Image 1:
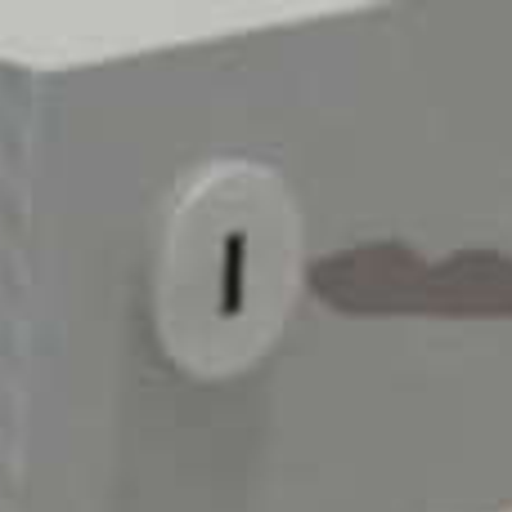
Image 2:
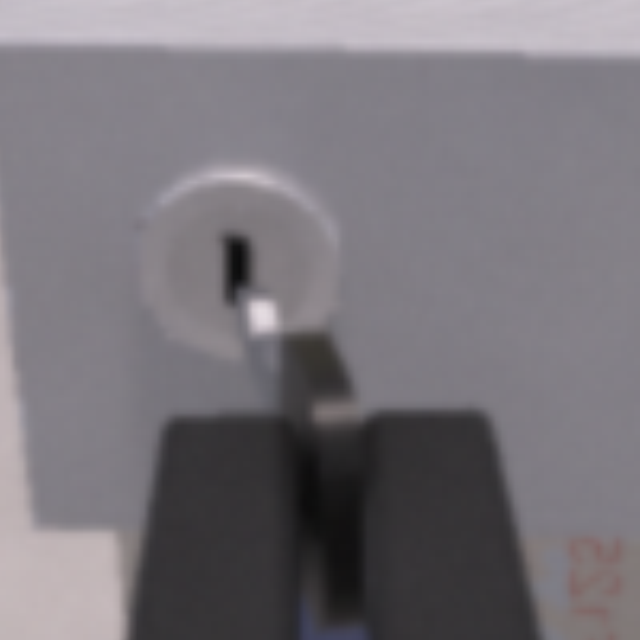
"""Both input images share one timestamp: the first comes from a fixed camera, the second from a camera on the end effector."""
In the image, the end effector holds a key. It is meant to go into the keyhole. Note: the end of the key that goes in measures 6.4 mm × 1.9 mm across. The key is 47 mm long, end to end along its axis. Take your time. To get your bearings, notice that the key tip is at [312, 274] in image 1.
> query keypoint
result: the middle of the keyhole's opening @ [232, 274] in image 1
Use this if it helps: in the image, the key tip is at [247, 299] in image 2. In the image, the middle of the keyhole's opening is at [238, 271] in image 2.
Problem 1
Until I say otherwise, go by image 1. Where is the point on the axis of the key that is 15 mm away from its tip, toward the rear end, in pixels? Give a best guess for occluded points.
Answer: [477, 275]

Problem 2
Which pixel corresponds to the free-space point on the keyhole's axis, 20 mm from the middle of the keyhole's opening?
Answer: [418, 324]

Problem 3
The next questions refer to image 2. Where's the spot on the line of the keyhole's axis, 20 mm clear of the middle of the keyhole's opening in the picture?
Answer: [212, 390]

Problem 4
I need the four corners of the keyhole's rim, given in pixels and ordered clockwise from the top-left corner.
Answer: [221, 234], [250, 235], [254, 307], [226, 307]

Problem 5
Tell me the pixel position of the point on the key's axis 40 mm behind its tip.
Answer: [326, 492]

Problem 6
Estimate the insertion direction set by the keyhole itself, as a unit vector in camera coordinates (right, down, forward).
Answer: [0.00, -0.55, 0.83]

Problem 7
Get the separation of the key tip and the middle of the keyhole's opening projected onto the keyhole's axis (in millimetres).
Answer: 7 mm

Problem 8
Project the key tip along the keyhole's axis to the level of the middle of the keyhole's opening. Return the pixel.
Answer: [255, 259]

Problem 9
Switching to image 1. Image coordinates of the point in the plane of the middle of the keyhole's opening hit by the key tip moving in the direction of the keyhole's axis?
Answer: [246, 256]

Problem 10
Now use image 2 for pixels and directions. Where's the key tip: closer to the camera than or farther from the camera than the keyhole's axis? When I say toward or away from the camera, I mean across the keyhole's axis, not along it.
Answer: Closer

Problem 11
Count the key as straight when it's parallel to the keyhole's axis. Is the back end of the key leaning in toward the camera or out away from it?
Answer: toward

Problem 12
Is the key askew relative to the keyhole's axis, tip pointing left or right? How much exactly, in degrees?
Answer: Left, 11°
